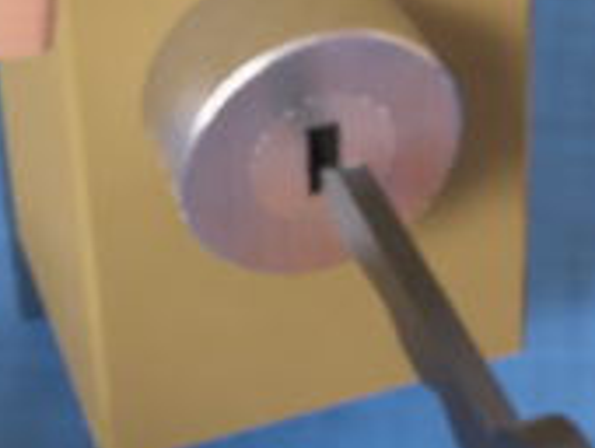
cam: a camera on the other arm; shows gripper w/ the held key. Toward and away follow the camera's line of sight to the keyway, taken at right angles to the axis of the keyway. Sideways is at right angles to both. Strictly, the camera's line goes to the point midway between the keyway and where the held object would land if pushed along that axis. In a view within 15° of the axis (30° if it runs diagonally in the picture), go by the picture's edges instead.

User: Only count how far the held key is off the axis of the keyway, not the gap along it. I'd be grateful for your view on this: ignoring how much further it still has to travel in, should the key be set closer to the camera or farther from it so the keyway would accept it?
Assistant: farther
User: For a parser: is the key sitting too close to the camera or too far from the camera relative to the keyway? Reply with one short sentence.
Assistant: It is too close to the camera.
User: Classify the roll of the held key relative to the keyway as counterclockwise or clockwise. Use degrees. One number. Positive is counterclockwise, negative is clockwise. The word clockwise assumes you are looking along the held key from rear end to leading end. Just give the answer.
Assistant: 0
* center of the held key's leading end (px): (338, 176)
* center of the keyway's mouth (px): (323, 158)
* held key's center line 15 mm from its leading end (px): (409, 298)
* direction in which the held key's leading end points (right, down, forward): [-0.30, -0.46, 0.84]
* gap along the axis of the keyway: 3.4 mm
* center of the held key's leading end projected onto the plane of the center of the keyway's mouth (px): (323, 150)
